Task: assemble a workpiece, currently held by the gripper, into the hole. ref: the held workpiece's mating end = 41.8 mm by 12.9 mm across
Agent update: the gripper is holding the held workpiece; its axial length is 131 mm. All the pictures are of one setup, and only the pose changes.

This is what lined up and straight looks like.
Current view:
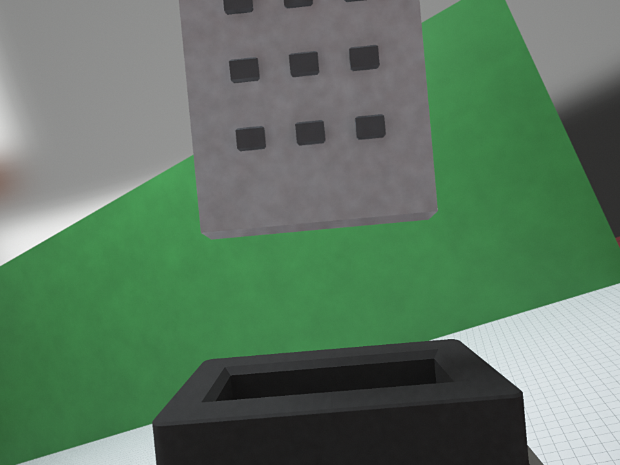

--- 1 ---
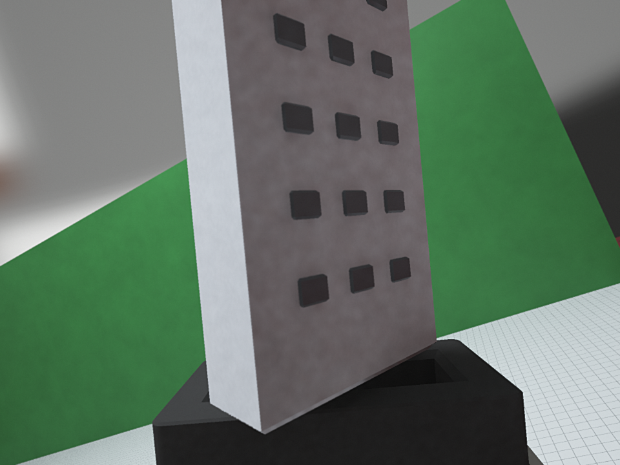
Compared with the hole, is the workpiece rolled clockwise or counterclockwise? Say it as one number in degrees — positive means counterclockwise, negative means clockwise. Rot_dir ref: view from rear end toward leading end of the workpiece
43.8

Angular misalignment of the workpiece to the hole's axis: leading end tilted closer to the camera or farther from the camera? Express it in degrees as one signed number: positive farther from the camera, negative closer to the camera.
0.0

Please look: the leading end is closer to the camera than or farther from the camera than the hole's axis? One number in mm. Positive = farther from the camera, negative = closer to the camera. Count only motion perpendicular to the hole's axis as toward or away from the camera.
-8.6

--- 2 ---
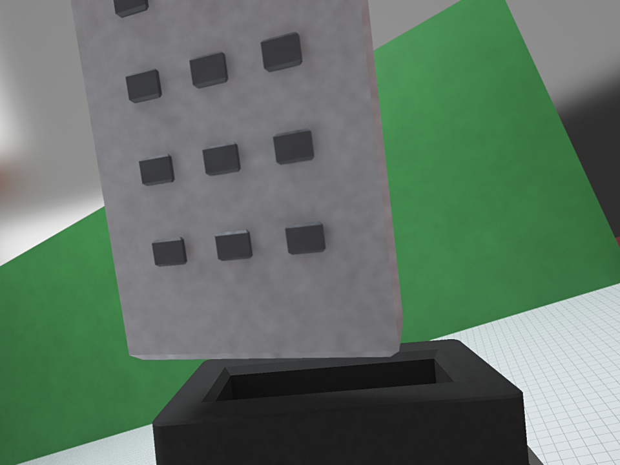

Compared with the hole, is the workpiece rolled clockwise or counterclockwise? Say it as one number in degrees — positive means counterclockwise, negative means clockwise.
-14.7

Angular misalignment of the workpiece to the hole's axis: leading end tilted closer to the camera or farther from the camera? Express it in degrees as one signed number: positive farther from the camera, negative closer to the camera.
3.4

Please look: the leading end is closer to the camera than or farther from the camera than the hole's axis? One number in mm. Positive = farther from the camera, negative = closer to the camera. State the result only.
-12.8

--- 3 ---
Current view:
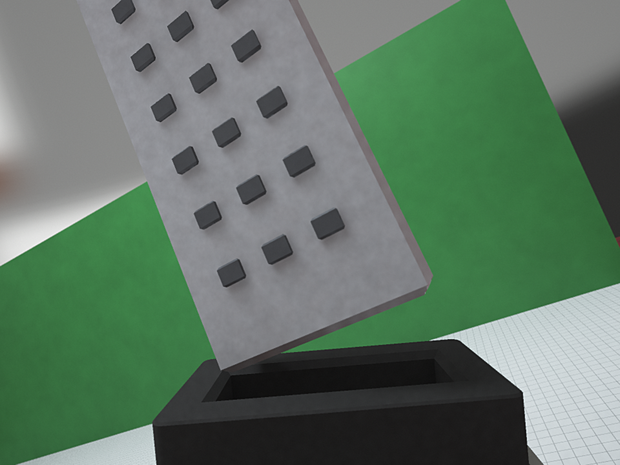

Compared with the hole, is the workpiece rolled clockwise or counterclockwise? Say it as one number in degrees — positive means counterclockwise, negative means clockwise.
-19.3

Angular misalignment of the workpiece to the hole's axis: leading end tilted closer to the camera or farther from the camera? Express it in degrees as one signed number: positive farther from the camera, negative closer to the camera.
-9.2

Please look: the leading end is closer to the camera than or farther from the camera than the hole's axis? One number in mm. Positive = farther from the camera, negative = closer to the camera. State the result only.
-2.3

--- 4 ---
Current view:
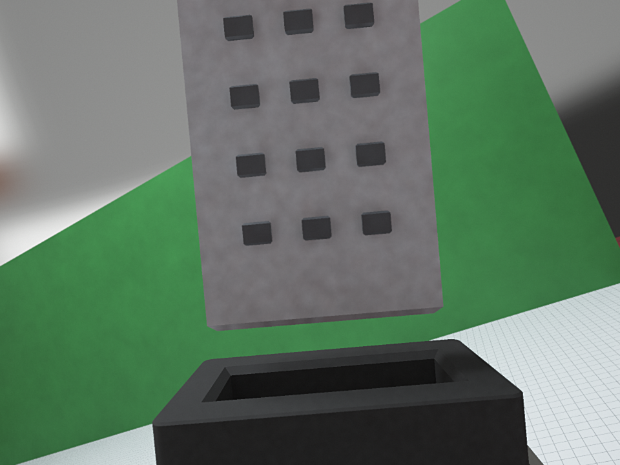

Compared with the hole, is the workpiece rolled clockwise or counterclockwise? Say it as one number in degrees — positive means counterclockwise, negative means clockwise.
0.0

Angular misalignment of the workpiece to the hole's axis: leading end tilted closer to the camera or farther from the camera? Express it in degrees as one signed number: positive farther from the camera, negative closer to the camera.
0.2

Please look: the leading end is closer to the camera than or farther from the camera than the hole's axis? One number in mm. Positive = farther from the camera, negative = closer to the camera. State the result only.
0.0

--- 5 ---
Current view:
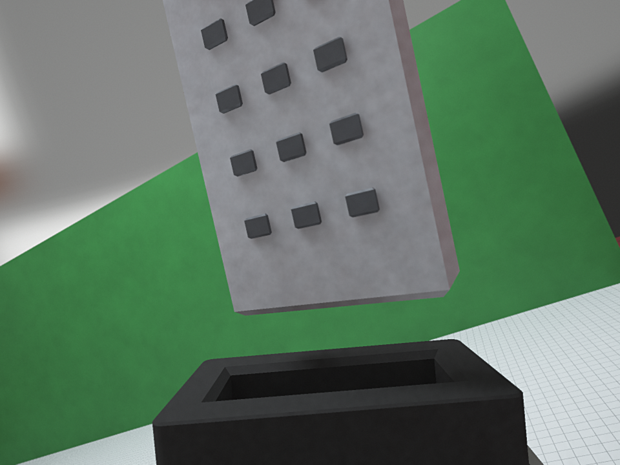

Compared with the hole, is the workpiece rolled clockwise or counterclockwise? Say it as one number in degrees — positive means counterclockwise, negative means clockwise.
-26.7

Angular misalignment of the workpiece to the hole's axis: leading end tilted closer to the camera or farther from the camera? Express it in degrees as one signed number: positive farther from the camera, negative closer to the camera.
1.6

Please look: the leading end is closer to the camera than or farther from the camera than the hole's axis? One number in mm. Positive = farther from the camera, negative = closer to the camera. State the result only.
-0.9

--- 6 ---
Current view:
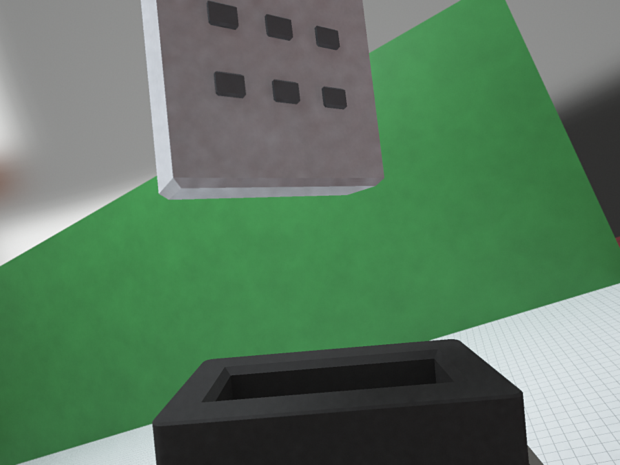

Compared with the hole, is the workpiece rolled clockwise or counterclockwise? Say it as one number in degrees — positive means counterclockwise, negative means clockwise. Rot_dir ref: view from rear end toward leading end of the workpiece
31.8

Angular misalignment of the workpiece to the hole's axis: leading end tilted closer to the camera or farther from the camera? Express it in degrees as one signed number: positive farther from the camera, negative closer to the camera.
-3.8
